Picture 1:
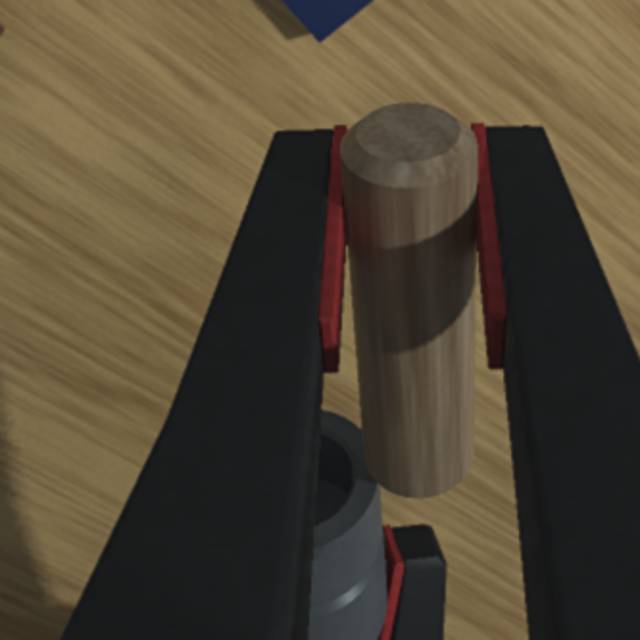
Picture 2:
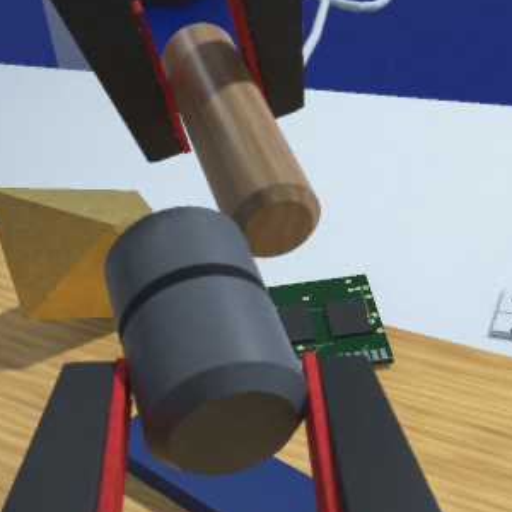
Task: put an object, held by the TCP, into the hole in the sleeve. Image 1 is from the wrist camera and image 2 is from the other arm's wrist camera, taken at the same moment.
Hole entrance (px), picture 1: [296, 475]
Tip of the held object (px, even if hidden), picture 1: [419, 458]
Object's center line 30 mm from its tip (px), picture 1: [411, 224]
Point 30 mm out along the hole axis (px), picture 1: [265, 242]
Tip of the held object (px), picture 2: [279, 229]
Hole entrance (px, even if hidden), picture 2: [176, 264]
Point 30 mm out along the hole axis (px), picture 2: [127, 116]
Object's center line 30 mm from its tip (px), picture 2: [212, 89]
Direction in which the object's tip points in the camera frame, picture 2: [0.26, 0.69, -0.67]
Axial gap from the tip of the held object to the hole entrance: 1 mm
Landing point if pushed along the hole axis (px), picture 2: [280, 232]
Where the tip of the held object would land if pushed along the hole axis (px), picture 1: [419, 462]
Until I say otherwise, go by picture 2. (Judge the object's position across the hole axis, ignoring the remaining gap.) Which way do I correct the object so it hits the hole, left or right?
left
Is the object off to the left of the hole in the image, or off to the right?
It's off to the right.
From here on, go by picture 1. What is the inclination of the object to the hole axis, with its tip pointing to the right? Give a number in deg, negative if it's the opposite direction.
0
